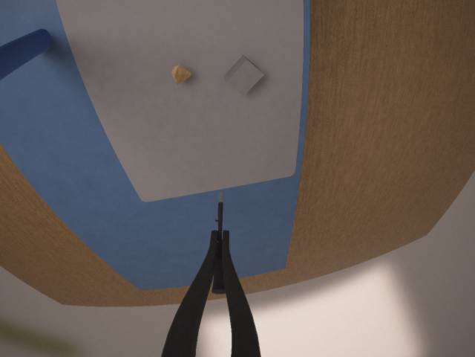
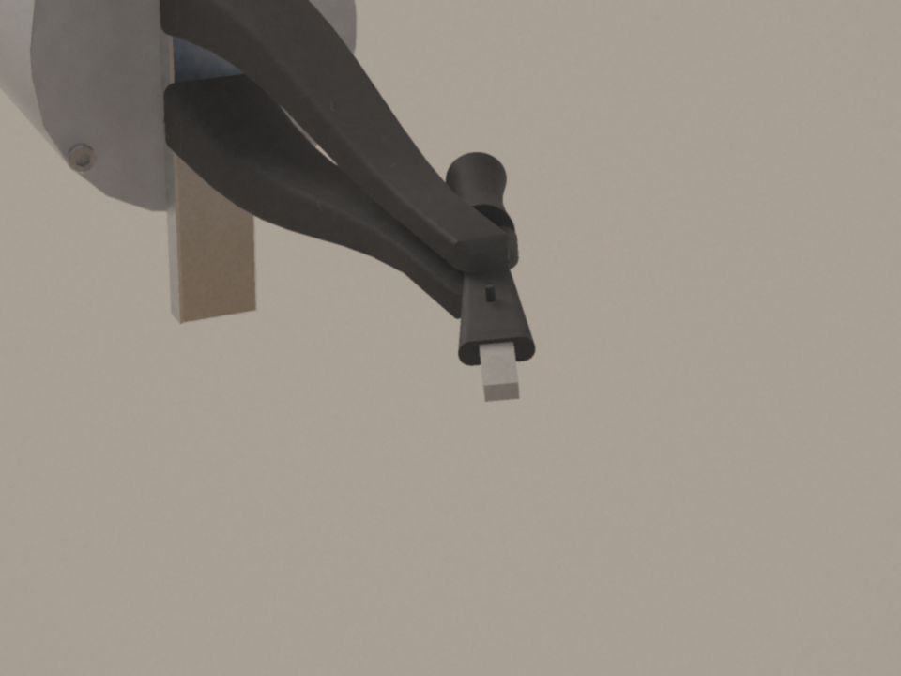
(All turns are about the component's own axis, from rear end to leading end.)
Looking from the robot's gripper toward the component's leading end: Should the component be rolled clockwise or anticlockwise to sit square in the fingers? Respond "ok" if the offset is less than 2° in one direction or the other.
Anticlockwise

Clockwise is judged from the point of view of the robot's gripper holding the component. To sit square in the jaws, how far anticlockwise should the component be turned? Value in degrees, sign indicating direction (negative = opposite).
+6

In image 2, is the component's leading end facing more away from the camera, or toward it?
Toward

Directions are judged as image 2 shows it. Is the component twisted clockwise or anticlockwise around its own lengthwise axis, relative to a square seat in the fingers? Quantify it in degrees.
Anticlockwise, 6°

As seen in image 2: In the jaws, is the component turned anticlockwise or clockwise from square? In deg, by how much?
Anticlockwise, 6°
